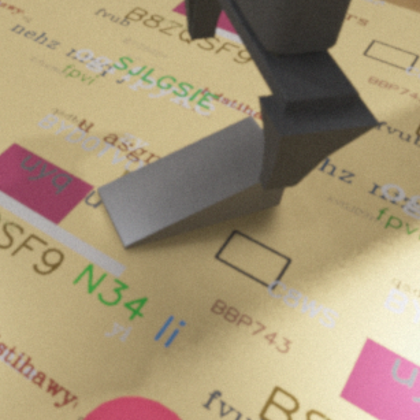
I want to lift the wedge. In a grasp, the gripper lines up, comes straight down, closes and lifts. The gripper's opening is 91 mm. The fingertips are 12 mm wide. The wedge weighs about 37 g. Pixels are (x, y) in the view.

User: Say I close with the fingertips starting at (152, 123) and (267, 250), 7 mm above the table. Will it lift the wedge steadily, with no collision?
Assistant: Yes.
